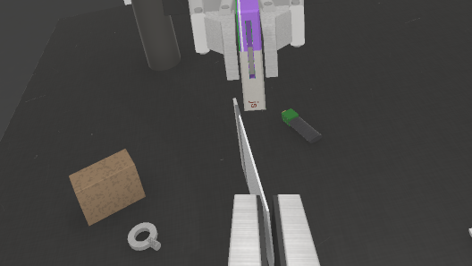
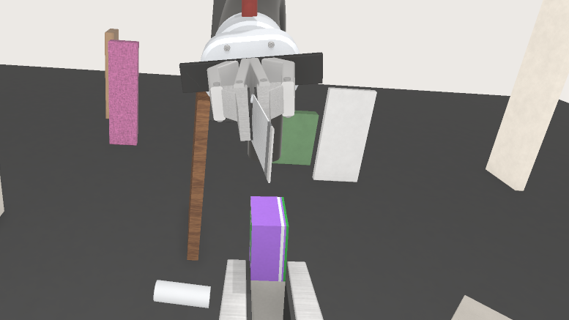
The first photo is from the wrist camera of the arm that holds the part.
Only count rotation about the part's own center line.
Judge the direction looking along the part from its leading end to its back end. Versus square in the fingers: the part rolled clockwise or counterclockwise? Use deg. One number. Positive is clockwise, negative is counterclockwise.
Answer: 6
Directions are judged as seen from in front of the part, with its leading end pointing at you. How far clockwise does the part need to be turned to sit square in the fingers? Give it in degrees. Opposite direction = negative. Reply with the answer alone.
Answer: -6
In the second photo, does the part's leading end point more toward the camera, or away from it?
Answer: toward
